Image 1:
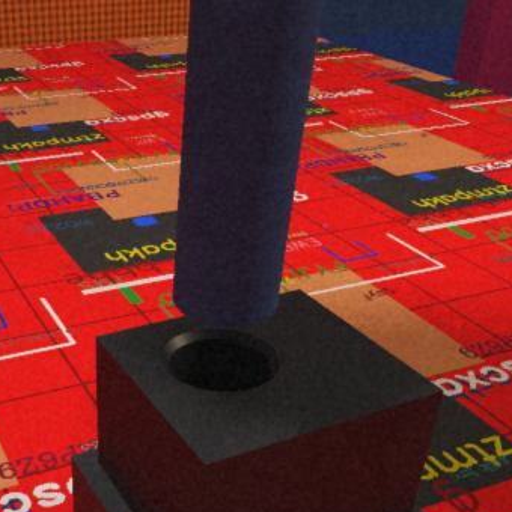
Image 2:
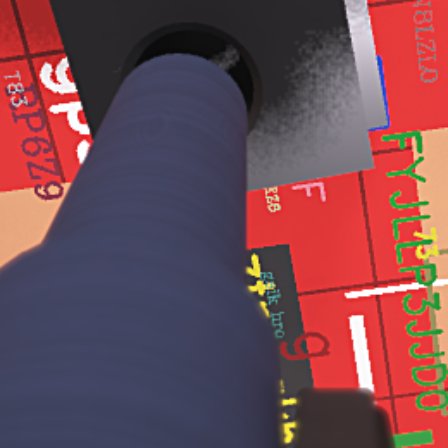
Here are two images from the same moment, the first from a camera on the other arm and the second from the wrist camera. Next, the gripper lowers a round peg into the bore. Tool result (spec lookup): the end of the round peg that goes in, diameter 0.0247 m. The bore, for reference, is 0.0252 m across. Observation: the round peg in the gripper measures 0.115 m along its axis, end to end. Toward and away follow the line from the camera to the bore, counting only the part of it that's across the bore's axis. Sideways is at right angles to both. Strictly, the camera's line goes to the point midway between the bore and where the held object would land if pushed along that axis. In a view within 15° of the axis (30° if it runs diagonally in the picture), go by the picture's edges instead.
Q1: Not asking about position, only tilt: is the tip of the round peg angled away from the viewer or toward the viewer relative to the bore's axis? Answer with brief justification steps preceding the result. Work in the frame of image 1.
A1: If it were straight, the round peg would be seen about 62° from end-on
It's seen about 59° from end-on
Its back end leans 62 - 59 = 3° toward the viewer, so its tip points away from the viewer
So: Away

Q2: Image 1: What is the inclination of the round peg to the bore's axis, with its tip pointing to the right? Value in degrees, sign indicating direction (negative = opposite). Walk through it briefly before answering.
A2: Tip at (224, 299)
50 mm back along its center line: (247, 82)
If it were straight, that would be at (241, 78)
The difference has a component of 6.0 px to the right
At about 5.04 px/mm, that's 6.0 / 5.04 = 1.2 mm
Its back end leans asin(1.2 / 50) = 1° that way, so its tip points to the left
So: -1
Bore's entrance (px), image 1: (220, 358)
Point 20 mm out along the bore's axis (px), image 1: (225, 285)
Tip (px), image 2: (180, 118)
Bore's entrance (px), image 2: (191, 92)
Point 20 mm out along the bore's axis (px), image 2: (178, 124)
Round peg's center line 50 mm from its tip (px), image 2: (152, 238)
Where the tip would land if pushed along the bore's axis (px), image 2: (191, 92)
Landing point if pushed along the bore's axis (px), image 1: (220, 358)

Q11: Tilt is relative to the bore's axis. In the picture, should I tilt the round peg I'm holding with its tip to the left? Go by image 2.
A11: No
